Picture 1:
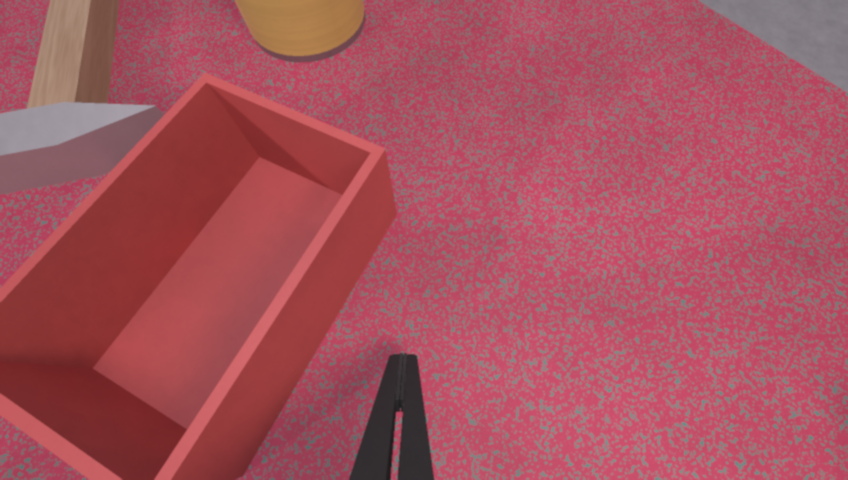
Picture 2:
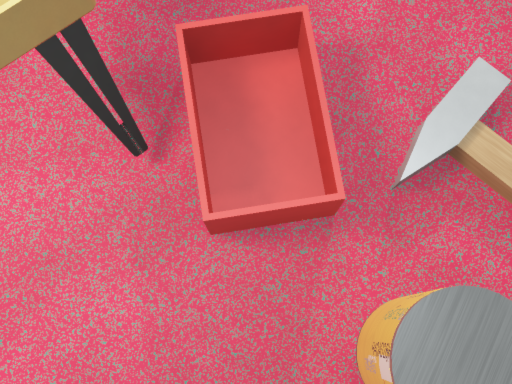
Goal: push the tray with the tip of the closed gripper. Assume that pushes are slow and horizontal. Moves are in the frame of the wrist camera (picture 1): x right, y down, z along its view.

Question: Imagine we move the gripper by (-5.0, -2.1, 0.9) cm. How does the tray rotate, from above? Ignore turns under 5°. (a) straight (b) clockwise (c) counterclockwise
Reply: a
